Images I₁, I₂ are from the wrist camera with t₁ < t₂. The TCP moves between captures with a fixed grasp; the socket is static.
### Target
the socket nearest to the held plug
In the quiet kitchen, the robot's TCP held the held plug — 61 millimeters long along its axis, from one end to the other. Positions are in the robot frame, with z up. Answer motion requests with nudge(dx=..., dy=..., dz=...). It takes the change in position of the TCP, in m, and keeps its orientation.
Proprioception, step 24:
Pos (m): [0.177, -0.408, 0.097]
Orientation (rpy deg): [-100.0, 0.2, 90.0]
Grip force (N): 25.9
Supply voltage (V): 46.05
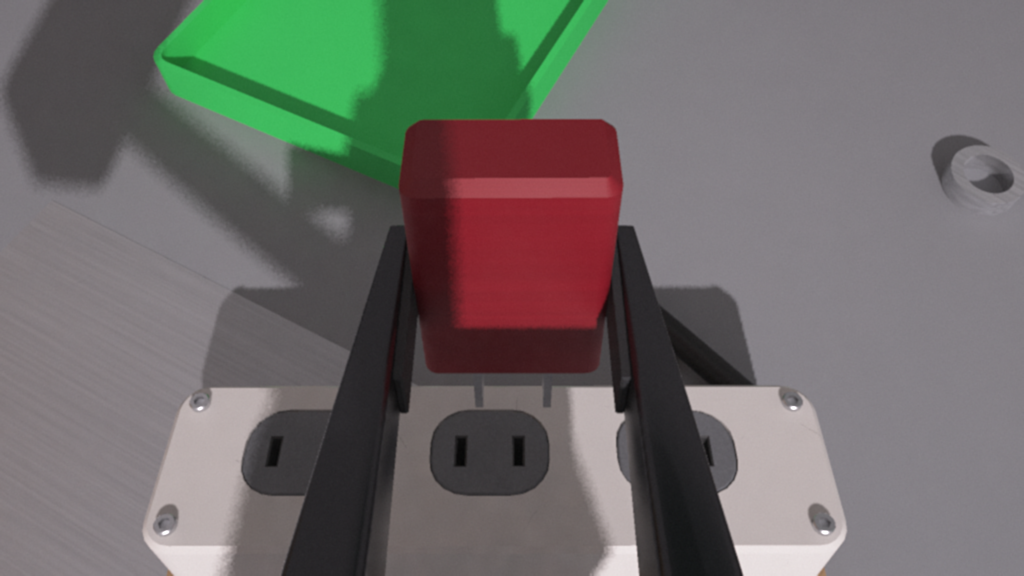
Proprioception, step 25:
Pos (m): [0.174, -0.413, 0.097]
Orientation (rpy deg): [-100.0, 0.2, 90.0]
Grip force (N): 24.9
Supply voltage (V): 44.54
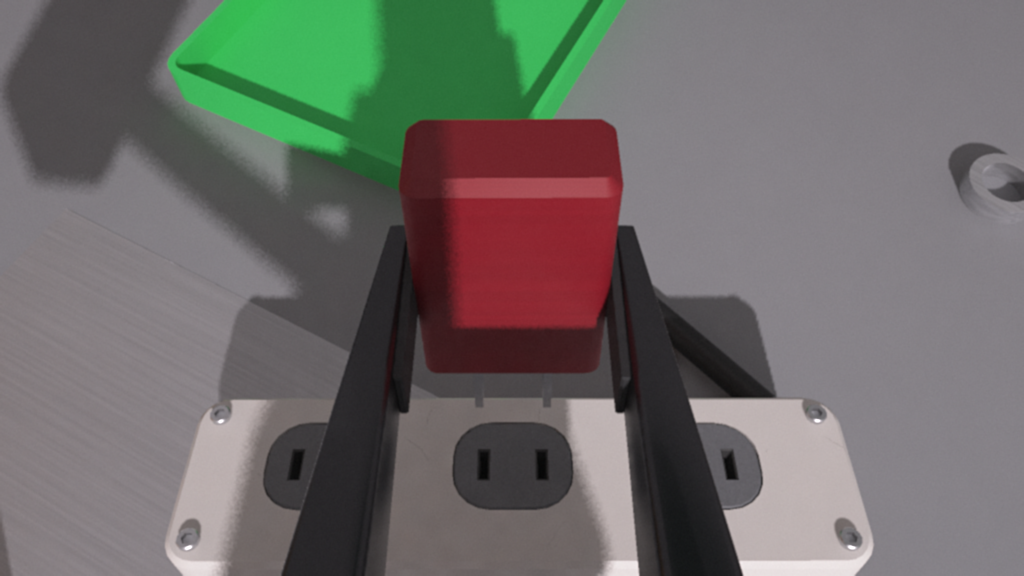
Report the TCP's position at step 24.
[0.177, -0.408, 0.097]
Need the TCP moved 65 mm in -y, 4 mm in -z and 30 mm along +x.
nudge(dx=0.030, dy=-0.065, dz=-0.004)
